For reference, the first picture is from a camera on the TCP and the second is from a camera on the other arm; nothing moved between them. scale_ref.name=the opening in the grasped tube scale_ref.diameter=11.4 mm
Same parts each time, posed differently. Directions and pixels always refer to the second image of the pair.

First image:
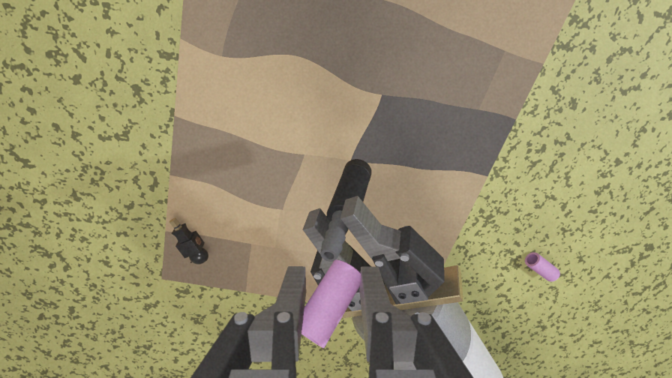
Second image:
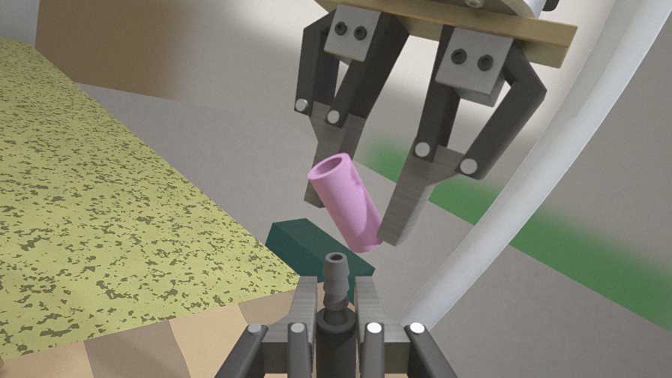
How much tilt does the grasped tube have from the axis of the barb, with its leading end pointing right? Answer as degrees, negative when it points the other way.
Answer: 26

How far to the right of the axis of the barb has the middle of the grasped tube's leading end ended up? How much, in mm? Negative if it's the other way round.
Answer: 13
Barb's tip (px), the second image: (335, 257)
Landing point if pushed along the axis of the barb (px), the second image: (367, 261)

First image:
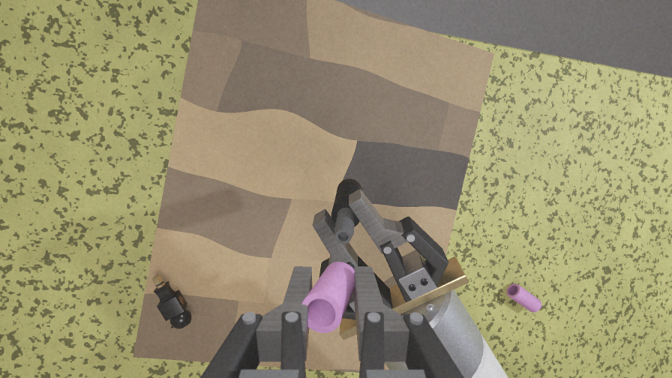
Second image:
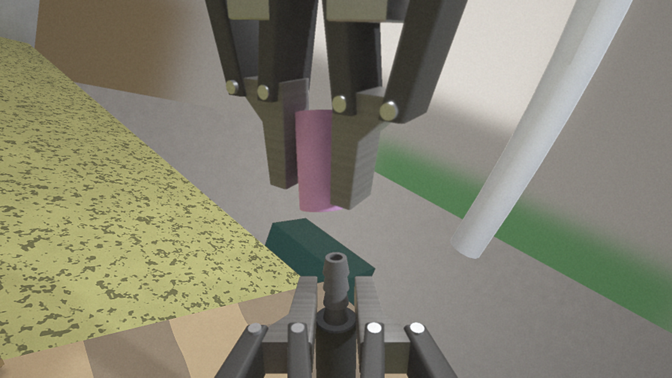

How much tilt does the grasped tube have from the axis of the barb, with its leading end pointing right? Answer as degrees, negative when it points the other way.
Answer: 2

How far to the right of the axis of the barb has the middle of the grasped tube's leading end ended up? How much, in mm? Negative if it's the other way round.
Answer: -5
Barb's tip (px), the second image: (335, 257)
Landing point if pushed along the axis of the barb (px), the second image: (322, 268)

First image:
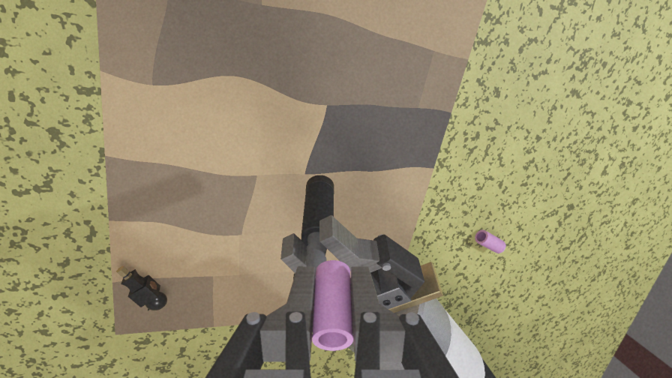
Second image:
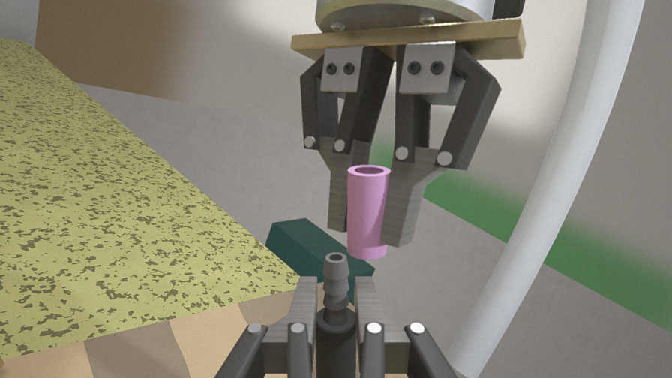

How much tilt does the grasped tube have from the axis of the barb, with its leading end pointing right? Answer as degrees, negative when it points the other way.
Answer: 0

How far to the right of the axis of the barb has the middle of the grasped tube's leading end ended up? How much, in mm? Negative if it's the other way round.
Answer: 12
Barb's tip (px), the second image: (335, 257)
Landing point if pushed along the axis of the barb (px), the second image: (366, 253)
